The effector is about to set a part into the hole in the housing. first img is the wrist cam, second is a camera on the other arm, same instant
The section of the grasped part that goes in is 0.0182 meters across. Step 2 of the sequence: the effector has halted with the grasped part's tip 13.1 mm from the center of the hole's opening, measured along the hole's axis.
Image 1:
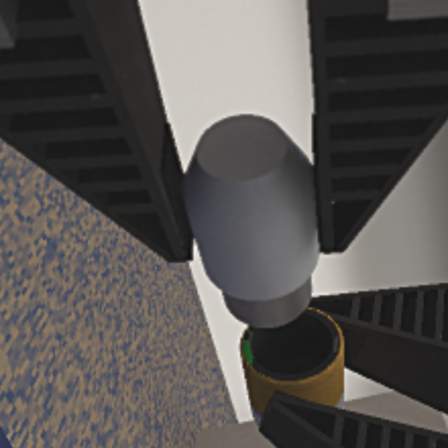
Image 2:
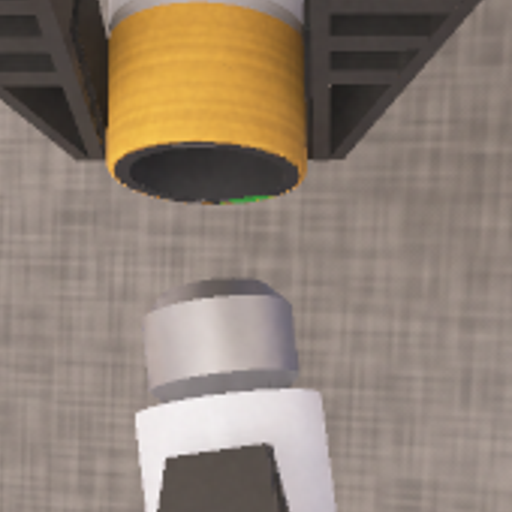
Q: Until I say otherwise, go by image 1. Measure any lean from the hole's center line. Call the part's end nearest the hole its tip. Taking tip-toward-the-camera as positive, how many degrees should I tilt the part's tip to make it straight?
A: 7 degrees

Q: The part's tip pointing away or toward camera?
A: away

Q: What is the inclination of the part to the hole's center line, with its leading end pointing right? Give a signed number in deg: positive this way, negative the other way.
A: 2

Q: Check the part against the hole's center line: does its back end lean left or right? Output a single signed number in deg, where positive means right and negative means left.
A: -2
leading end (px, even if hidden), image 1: [269, 299]
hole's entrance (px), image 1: [291, 342]
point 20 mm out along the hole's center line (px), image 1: [284, 273]
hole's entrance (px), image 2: [207, 175]
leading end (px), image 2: [213, 291]
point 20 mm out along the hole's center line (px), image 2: [207, 343]
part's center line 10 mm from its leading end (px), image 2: [224, 373]
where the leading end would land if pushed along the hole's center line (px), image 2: [214, 185]
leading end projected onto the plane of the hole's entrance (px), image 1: [274, 342]
